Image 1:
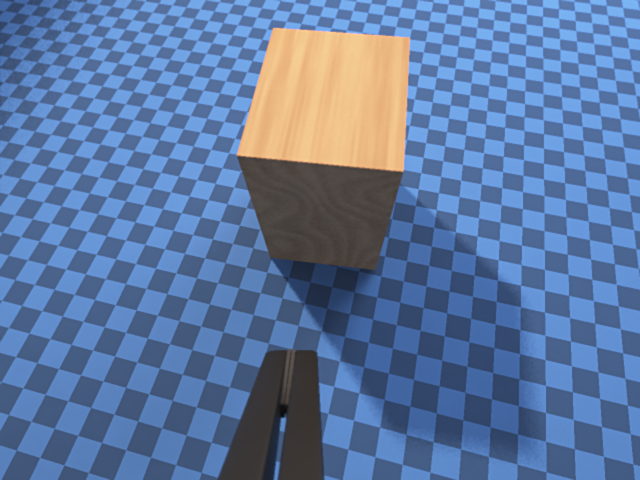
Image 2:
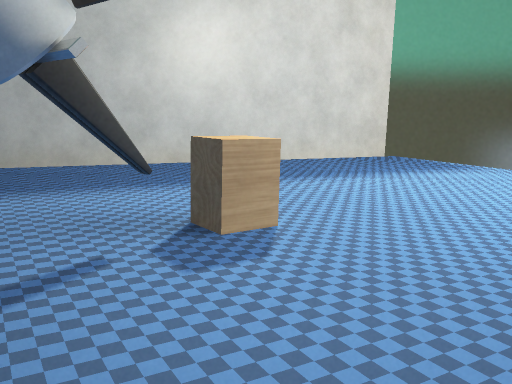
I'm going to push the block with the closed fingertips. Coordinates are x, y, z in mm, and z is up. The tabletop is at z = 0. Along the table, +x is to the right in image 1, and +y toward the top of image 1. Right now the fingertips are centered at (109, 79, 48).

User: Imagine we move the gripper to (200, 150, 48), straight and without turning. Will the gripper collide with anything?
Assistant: No
